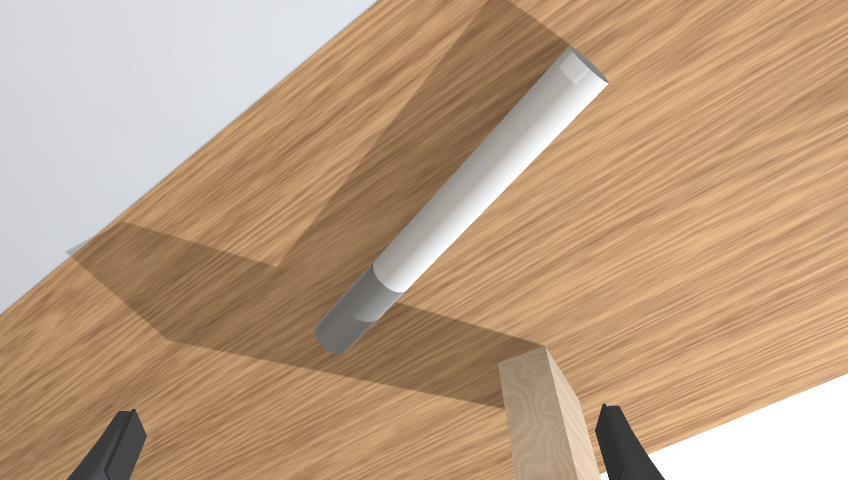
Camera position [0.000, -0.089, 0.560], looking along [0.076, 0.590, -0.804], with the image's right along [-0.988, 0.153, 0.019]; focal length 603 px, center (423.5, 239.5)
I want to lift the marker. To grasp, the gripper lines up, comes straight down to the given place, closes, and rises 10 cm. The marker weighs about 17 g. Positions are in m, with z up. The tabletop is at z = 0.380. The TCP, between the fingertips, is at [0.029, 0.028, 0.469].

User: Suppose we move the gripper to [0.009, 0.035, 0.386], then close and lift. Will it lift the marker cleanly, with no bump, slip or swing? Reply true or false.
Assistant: true

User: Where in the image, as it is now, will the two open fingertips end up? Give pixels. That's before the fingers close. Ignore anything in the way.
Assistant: [289, 230] and [596, 228]
